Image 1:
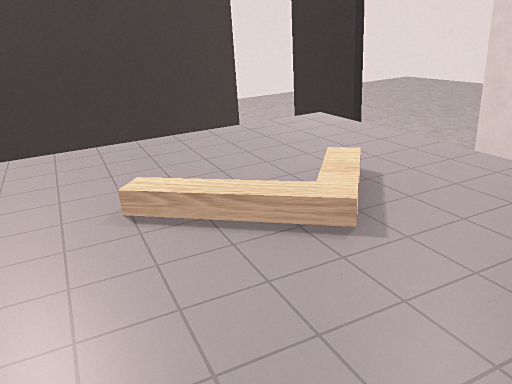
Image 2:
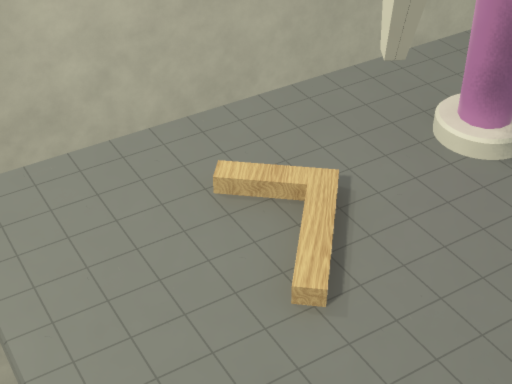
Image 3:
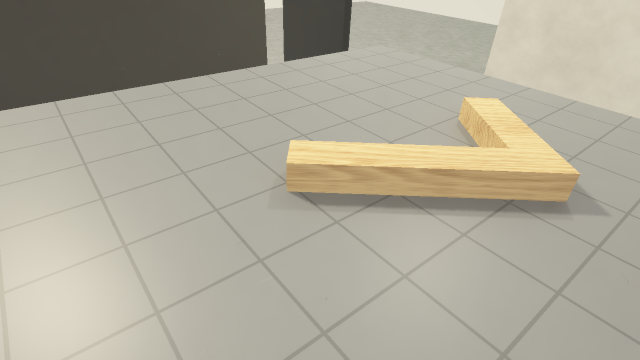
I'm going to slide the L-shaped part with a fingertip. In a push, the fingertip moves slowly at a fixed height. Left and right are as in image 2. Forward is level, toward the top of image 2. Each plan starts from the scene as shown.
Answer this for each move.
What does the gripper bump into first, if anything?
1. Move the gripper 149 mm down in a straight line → Nothing
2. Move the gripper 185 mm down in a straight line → The table
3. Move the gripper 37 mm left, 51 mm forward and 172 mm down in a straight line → The L-shaped part
